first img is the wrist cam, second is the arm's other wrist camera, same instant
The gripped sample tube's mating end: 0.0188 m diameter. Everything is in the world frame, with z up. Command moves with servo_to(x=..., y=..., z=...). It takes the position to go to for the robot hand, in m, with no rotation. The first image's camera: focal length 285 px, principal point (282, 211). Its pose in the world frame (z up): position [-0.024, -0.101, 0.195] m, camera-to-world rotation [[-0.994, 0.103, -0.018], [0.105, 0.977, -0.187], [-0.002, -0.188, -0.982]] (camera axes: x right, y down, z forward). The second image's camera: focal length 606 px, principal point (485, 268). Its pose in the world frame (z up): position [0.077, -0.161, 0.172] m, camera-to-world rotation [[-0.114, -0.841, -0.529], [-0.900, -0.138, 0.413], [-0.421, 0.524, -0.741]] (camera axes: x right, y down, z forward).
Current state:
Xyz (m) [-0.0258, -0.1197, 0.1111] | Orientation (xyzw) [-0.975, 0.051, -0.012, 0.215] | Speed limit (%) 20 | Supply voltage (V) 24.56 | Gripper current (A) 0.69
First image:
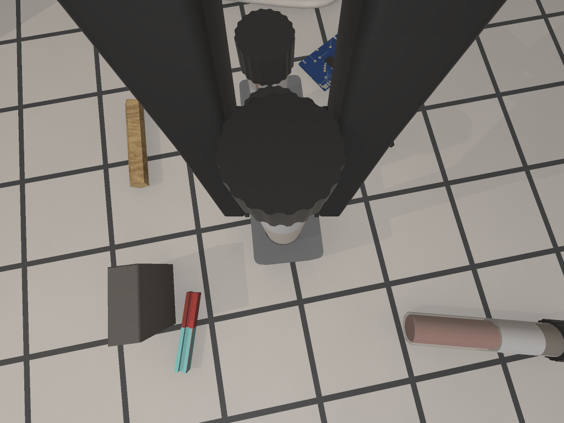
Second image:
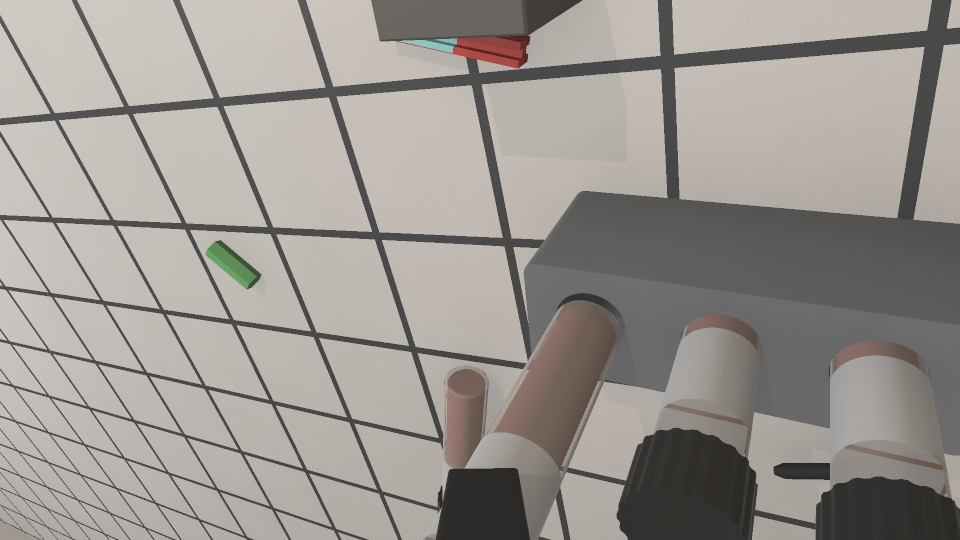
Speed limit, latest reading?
20%

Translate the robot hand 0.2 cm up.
servo_to(x=-0.0258, y=-0.1197, z=0.1131)

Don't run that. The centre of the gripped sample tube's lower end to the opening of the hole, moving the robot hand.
servo_to(x=-0.0256, y=-0.1196, z=0.1093)
